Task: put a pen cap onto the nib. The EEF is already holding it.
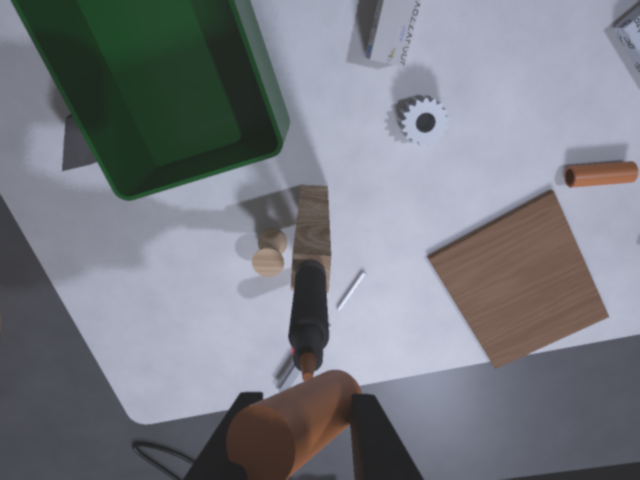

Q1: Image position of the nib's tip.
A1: [307, 377]
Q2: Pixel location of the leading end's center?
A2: [337, 397]
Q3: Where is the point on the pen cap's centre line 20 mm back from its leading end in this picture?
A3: [306, 417]
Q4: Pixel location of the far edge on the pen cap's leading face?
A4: [333, 424]
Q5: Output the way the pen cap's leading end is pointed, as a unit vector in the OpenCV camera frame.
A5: [0.38, 0.12, 0.92]
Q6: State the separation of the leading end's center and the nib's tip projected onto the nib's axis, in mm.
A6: 8.7
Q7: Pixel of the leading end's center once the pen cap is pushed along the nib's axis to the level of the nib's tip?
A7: [335, 378]
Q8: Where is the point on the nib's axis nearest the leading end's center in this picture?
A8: [306, 396]
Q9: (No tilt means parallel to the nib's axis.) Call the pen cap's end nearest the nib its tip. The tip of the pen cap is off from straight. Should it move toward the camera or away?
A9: toward
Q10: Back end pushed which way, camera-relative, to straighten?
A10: Away from the camera.
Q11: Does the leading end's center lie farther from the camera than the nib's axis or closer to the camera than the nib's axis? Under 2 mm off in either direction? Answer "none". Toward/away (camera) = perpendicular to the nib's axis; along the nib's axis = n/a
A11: none
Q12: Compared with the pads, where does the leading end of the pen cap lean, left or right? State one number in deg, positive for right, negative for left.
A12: +24
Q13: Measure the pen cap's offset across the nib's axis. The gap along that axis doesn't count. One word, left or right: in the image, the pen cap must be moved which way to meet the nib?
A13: left
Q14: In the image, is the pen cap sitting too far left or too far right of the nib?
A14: Right
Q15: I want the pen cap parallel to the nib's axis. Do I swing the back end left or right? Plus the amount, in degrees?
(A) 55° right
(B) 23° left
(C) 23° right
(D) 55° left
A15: C
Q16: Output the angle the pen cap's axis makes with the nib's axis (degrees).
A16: 32
